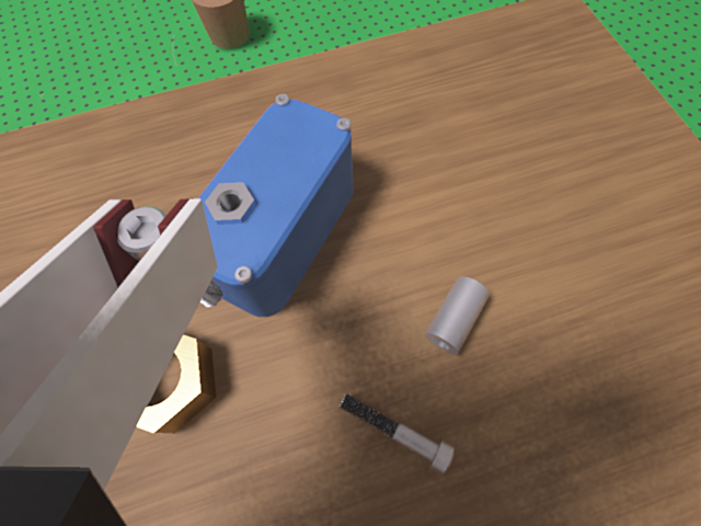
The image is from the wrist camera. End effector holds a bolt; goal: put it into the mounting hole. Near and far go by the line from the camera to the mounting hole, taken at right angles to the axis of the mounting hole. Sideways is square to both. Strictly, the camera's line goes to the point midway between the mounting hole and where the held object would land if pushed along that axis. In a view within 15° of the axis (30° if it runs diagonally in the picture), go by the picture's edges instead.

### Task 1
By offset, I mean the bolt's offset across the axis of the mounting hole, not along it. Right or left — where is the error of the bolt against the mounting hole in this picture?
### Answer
Left

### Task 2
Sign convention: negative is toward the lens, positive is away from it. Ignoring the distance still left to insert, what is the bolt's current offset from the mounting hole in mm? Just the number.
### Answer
-36.1
